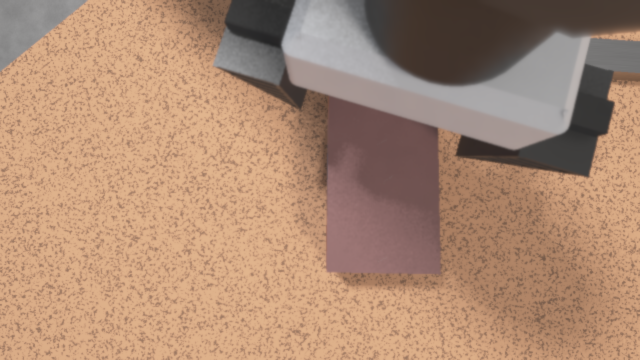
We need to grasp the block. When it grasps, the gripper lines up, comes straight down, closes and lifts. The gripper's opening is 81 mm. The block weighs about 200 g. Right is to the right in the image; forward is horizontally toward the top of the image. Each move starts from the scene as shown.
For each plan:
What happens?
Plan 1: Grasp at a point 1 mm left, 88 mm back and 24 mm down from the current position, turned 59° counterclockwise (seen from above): A finger hits the block on the way in.
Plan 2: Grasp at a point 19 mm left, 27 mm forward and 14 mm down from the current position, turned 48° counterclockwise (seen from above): It slips out as the fingers close.
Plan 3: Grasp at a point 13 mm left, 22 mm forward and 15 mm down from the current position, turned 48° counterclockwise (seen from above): It slips out as the fingers close.
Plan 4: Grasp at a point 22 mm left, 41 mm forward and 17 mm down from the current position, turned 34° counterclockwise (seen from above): The fingers miss it, and close on air.
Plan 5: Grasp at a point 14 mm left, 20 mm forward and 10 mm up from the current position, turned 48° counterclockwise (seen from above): The fingers miss it, and close on air.
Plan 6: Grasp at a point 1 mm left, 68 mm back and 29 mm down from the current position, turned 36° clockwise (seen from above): A finger hits the block on the way in.
